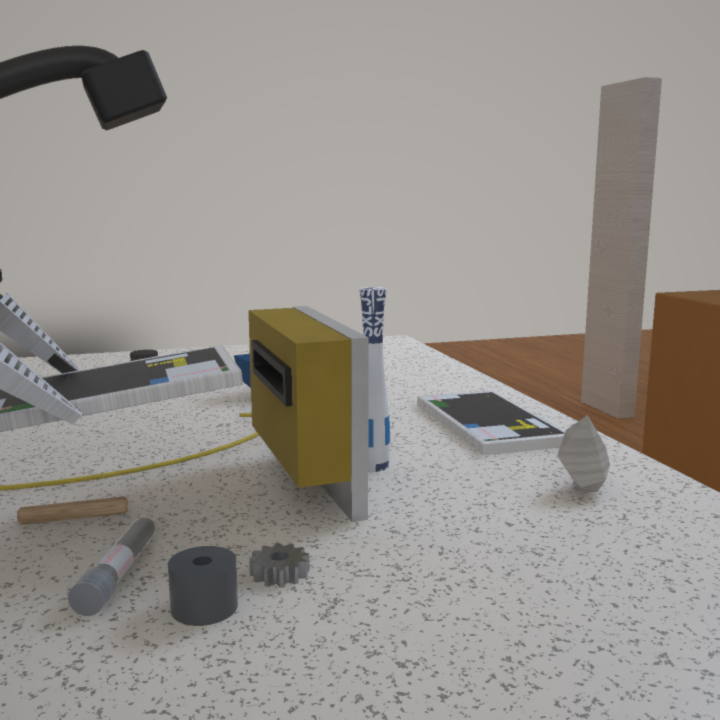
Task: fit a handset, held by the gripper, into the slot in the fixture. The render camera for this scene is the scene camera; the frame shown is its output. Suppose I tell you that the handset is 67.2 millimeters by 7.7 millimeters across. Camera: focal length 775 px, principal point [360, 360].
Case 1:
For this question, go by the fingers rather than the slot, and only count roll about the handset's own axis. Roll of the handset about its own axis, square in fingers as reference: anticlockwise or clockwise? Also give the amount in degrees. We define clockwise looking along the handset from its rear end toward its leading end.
0°
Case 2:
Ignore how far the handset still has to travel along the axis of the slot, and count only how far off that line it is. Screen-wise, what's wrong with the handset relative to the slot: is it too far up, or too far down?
It's too far up on the screen.
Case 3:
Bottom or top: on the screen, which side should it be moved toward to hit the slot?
bottom
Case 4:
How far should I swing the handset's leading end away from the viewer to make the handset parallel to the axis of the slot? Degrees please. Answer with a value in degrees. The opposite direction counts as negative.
4
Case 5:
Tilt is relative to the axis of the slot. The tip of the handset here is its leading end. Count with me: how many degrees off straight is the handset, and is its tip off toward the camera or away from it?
4 degrees, toward the camera.
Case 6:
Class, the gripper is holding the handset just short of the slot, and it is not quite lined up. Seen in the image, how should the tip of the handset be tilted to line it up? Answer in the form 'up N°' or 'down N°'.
down 6°
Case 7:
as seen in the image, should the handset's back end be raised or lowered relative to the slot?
it should be raised.
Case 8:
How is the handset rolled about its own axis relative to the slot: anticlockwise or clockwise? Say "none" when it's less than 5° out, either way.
none
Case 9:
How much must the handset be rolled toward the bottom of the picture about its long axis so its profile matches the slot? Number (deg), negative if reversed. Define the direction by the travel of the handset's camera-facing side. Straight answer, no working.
0
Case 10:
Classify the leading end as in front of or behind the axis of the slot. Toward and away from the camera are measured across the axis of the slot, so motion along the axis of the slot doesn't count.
In front
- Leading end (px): [231, 363]
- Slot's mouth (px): [267, 370]
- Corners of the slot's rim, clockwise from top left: [253, 348], [282, 375], [283, 396], [253, 367]
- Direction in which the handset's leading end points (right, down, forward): [0.95, -0.18, 0.27]
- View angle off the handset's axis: 84°
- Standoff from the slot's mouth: 21 mm
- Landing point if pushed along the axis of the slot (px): [271, 360]
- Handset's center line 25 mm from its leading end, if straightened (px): [183, 366]
